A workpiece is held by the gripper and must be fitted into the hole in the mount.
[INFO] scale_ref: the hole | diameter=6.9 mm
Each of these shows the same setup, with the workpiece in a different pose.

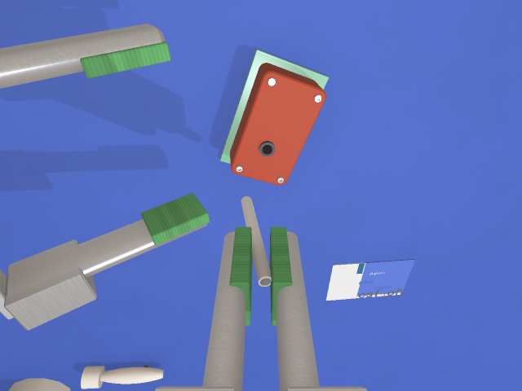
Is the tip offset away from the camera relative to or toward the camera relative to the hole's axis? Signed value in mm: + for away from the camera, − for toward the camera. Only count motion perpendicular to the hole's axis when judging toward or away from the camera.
18

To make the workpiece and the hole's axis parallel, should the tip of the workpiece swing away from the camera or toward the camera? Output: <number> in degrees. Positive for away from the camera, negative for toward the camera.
-1

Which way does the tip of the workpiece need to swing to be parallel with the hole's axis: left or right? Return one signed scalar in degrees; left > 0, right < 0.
-4
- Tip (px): (246, 200)
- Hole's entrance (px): (267, 149)
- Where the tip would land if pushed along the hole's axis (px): (243, 178)

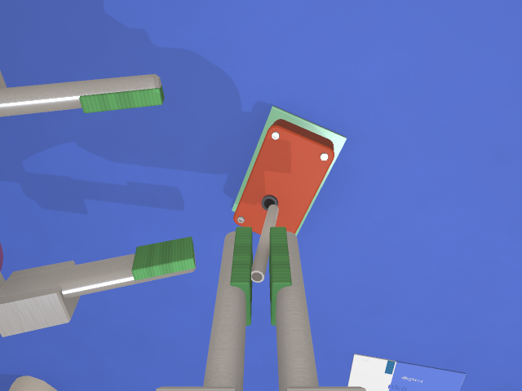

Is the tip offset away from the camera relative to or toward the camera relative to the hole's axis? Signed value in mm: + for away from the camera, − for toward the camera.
2

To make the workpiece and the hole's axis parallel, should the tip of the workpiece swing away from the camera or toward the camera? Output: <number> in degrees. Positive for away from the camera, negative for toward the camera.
1

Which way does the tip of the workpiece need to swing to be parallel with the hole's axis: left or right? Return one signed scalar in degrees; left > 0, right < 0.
-3
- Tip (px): (273, 209)
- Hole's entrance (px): (269, 203)
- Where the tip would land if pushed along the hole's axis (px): (273, 209)

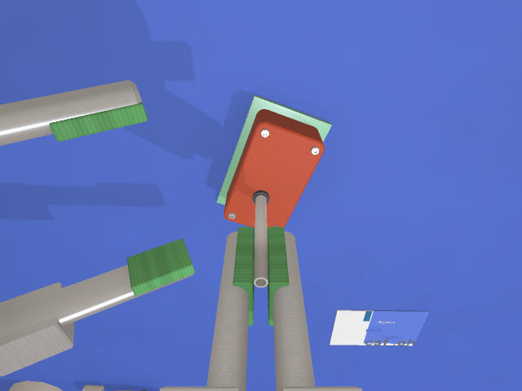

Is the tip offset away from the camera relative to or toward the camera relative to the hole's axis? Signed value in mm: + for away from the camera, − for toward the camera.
0

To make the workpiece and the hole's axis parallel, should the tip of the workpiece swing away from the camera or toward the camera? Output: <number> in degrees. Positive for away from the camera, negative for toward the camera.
0

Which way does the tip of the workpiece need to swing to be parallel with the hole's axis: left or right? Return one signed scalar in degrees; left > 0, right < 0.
0
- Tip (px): (261, 199)
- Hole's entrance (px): (261, 199)
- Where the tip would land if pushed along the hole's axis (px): (261, 199)

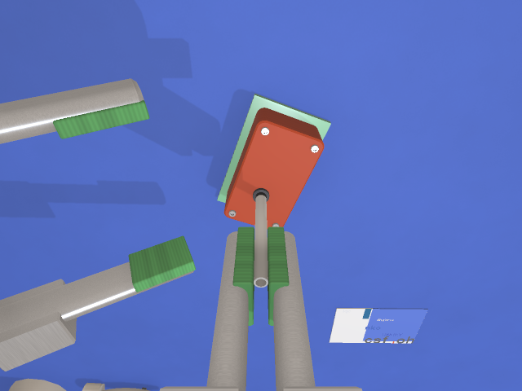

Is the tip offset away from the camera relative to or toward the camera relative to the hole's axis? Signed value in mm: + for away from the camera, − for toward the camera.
0

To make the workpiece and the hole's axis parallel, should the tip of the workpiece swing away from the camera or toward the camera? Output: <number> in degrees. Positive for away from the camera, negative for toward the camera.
0

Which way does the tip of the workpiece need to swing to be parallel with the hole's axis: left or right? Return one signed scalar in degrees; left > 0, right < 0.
0
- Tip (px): (261, 199)
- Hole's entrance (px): (261, 196)
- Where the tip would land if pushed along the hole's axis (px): (261, 196)

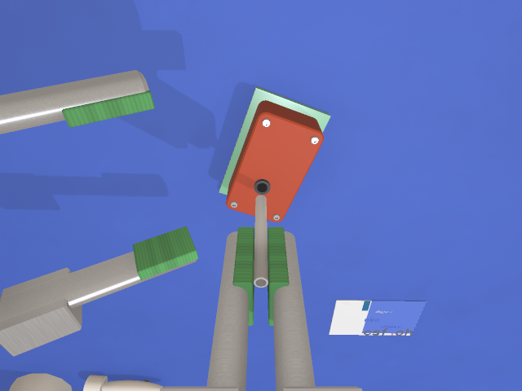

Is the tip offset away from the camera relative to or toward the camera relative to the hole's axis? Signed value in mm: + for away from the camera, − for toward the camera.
2

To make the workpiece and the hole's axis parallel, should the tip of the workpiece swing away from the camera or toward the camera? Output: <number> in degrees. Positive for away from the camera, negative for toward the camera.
0

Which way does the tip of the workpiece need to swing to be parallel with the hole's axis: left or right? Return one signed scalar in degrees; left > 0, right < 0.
0
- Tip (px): (261, 199)
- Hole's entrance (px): (262, 187)
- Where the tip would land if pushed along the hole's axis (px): (261, 190)

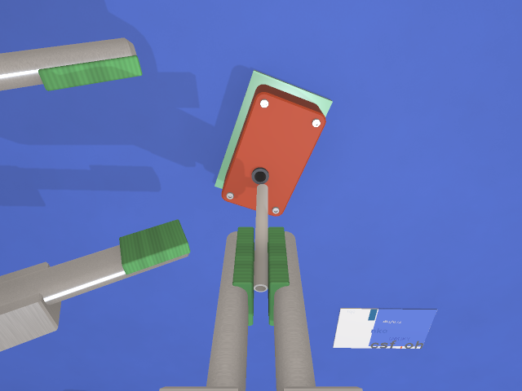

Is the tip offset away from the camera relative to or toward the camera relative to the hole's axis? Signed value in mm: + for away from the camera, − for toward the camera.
7

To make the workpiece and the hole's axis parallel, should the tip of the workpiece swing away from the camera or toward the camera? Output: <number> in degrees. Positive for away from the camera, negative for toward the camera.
15

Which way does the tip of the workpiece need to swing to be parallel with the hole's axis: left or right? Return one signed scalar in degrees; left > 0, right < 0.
1
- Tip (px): (262, 188)
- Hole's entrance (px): (260, 176)
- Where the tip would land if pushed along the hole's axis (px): (262, 186)
